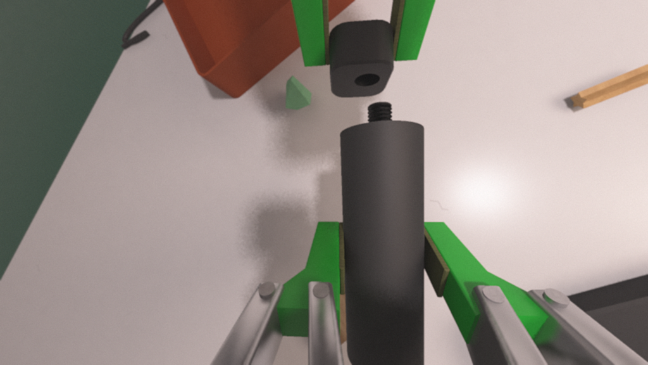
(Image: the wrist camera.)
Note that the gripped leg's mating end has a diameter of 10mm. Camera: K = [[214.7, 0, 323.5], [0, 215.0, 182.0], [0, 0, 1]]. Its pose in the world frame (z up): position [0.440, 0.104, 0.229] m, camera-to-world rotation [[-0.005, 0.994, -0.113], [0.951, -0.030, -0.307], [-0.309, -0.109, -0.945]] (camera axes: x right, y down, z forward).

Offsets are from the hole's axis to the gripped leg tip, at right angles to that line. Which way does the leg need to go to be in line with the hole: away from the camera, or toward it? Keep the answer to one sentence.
It needs to go away from the camera.
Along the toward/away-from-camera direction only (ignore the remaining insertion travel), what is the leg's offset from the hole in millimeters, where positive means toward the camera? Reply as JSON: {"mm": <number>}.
{"mm": 1.3}
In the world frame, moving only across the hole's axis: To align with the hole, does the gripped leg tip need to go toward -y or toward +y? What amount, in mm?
4.9 mm -y
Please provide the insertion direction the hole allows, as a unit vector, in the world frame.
[-1.00, 0.00, 0.08]
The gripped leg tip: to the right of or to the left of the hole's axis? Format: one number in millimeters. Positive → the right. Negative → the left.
4.8
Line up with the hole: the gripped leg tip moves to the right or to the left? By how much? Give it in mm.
4.8 mm left
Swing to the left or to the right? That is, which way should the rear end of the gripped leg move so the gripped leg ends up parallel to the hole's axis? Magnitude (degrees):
1 deg right
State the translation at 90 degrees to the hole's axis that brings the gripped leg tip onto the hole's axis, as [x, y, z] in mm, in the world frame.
[-0.1, -4.9, -1.0]
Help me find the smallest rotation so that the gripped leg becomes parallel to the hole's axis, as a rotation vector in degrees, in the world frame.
[0, 0, 1]
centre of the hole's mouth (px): (367, 80)
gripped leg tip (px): (379, 106)
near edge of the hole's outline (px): (366, 73)
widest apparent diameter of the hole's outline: 26 px
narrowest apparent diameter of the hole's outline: 12 px
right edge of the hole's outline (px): (379, 78)
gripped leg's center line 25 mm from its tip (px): (380, 166)
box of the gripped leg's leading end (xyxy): [367, 101, 391, 110]
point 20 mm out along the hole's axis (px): (368, 126)
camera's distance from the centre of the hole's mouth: 10.3 cm
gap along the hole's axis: 12.2 mm
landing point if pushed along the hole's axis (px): (378, 77)
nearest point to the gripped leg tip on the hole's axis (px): (367, 108)
